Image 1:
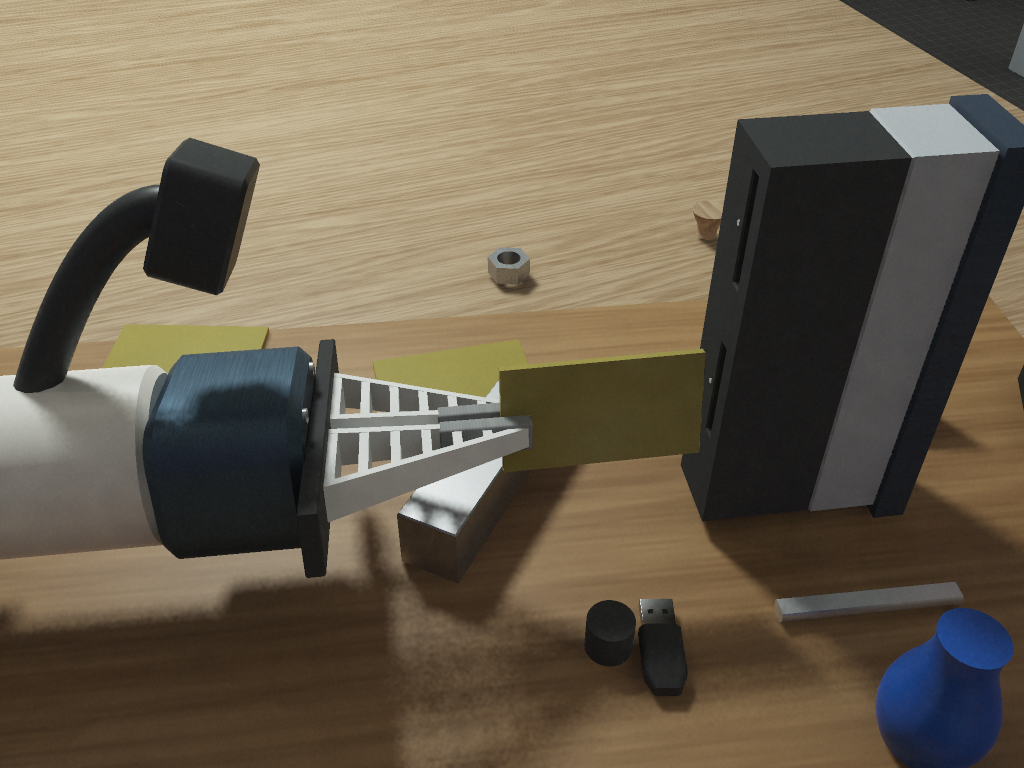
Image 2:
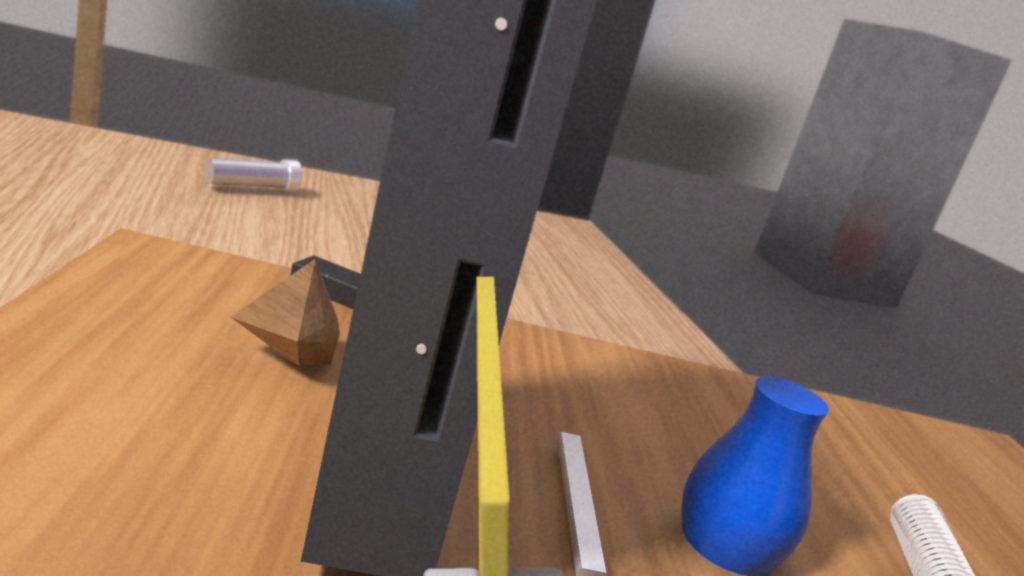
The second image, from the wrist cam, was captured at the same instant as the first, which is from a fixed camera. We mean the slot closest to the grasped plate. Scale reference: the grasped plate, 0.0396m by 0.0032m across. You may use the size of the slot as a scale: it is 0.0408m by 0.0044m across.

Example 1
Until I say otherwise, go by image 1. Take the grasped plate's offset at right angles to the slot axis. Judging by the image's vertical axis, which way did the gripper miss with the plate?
Down

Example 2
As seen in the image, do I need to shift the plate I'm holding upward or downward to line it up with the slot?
upward

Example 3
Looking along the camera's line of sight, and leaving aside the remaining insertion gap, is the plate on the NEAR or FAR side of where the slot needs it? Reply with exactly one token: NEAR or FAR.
NEAR
